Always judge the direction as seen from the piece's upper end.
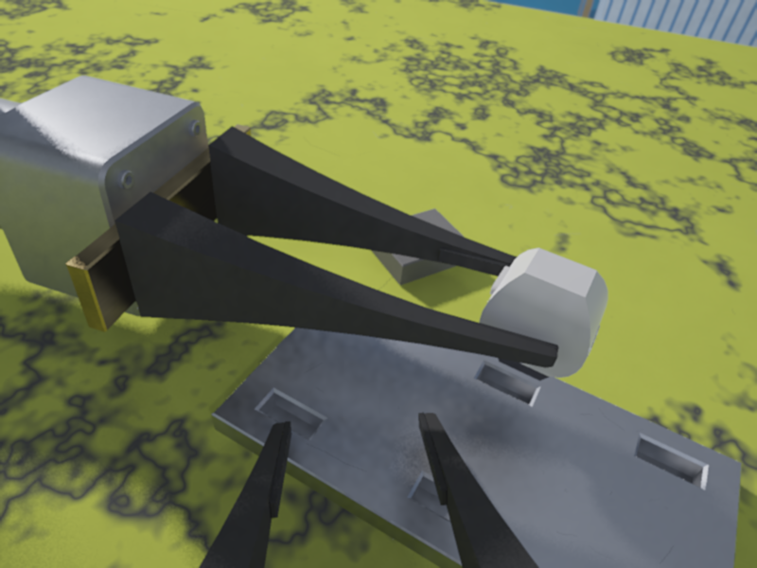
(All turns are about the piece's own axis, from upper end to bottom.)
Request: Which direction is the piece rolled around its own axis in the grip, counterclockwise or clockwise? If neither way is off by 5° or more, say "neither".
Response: Clockwise
